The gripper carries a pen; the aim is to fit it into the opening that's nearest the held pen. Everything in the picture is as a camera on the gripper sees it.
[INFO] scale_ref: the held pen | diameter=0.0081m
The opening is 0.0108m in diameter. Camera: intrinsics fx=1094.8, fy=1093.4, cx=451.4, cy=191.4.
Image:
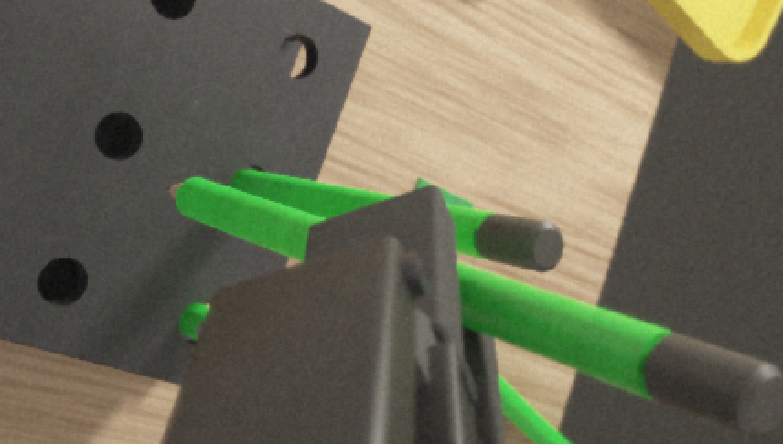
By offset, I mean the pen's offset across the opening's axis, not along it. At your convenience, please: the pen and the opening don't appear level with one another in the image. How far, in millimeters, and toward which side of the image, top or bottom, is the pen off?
Toward the bottom, 8.9 mm
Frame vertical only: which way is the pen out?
Toward the bottom
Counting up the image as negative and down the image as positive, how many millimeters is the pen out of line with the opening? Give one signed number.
+8.9 mm
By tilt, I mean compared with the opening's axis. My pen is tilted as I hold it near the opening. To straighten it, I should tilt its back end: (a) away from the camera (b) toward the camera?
b
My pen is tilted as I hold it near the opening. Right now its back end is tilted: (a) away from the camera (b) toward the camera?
a
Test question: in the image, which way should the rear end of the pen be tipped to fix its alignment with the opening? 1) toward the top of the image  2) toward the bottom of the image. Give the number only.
1
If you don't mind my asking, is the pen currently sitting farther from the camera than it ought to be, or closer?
farther
